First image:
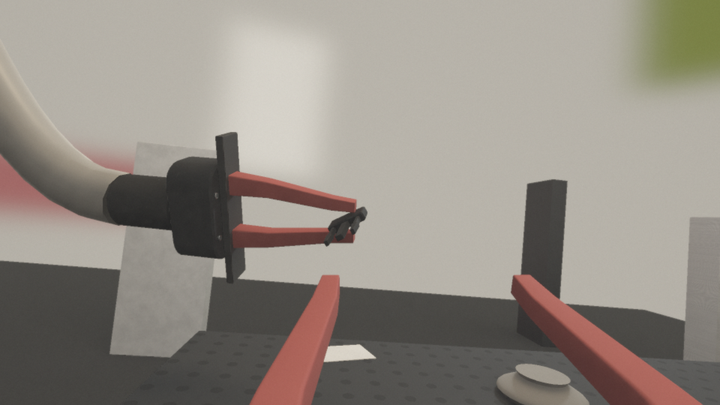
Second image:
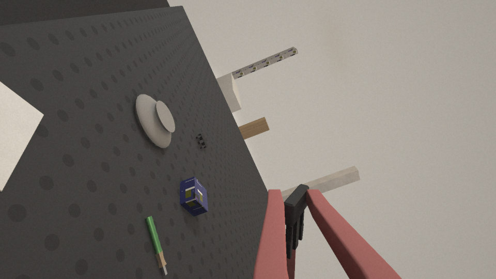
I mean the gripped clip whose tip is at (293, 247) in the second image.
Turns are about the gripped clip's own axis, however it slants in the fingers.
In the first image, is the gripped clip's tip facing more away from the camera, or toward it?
Toward
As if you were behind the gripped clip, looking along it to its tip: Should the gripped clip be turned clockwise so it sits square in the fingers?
No
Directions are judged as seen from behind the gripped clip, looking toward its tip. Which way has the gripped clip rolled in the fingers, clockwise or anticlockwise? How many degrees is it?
31° clockwise
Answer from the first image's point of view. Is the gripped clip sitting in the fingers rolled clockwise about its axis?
No
